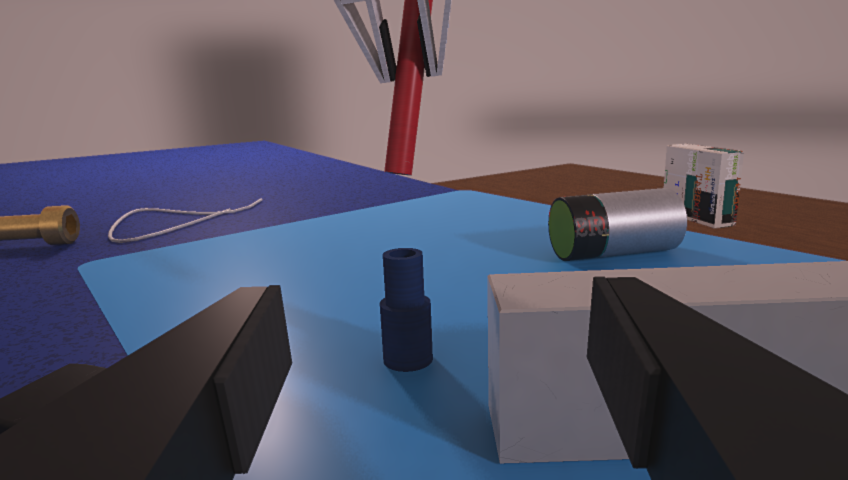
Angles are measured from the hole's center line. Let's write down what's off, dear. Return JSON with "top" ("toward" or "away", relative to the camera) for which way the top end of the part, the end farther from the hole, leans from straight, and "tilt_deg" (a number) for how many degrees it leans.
{"top": "away", "tilt_deg": 12}

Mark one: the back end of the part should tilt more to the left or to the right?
left
